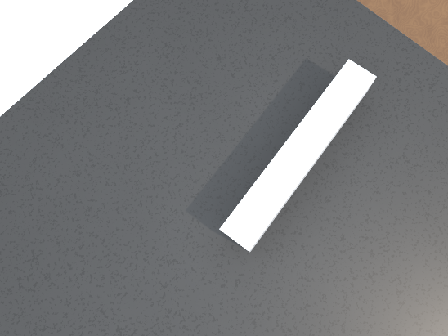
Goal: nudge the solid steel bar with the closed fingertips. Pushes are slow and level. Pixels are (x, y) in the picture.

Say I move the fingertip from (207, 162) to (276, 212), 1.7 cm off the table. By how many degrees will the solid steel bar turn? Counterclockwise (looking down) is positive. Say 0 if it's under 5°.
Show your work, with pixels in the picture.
In the picture, it goes mostly right.
The center of mass is at (299, 154).
The push's line passes below the center of mass.
Pushing right, below the center of mass, turns it counterclockwise.
Answer: 22
